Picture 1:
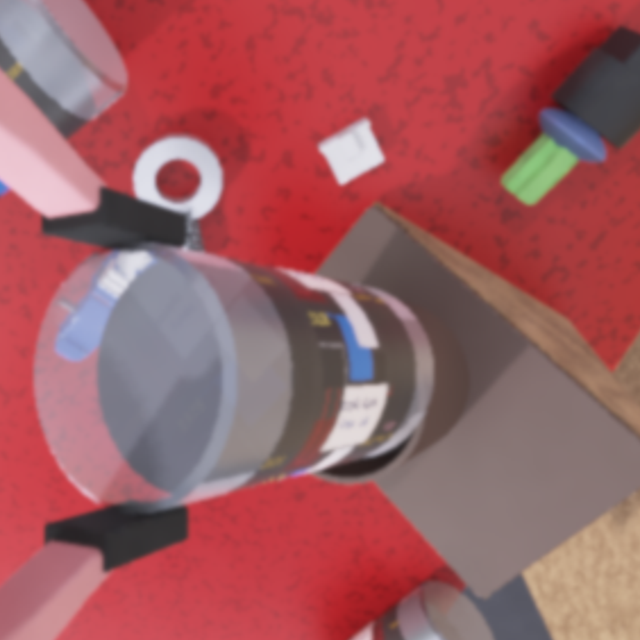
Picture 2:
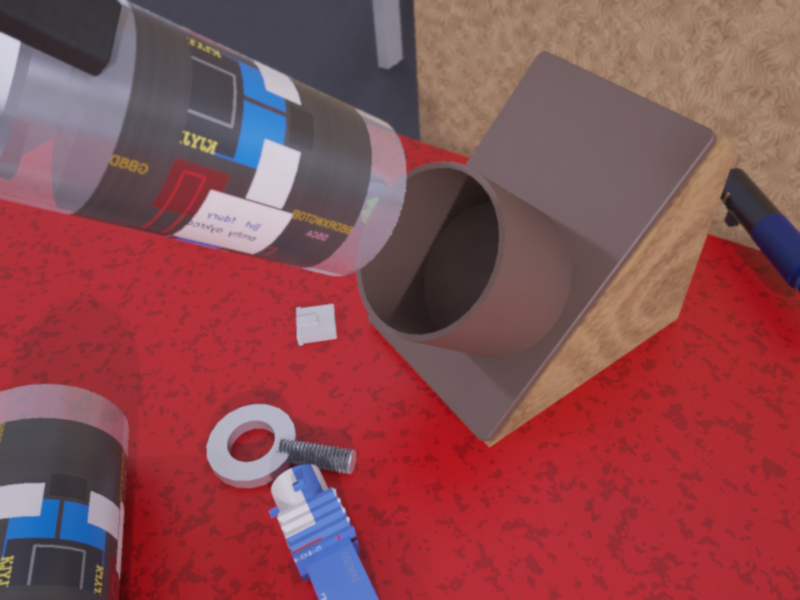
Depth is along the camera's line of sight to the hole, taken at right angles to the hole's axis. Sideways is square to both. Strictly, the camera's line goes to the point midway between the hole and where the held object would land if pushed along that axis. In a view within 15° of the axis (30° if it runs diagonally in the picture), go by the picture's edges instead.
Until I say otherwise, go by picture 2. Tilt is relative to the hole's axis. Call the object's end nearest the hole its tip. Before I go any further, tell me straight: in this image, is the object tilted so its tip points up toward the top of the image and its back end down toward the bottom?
Yes

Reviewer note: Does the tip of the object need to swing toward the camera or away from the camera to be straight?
The tip needs to swing 6° away from the camera.

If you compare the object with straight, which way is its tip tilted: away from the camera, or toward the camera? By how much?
Toward the camera, 6 degrees

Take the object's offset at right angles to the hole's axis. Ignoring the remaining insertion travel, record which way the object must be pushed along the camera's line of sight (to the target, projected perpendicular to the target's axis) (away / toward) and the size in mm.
Toward, 20 mm

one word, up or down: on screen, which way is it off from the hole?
up

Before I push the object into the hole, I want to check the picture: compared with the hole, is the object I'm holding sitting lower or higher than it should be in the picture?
higher

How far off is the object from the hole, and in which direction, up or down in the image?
7 mm up
